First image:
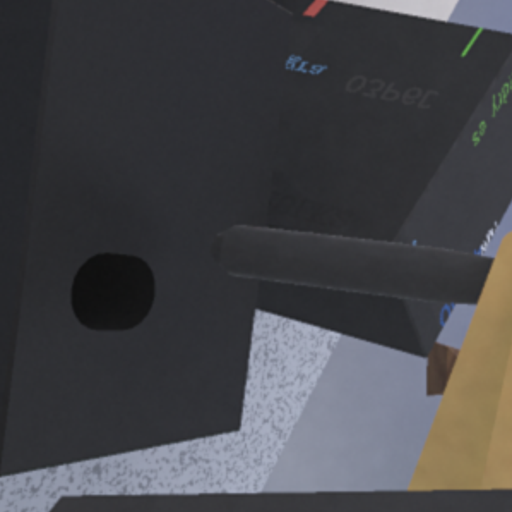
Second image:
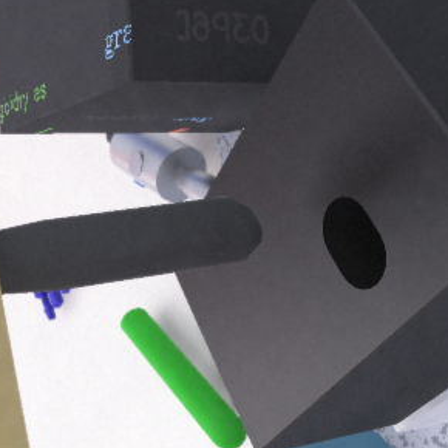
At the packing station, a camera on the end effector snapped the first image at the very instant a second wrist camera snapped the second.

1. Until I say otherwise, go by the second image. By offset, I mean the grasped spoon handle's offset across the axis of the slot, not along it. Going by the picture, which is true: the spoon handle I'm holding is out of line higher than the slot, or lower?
higher
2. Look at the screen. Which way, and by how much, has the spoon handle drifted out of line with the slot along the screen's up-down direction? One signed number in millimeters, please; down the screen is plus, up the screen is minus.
-5.7 mm
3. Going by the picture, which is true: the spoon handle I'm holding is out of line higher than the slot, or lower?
higher
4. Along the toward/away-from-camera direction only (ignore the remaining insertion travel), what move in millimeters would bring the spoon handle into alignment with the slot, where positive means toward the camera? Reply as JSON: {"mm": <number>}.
{"mm": 14.3}
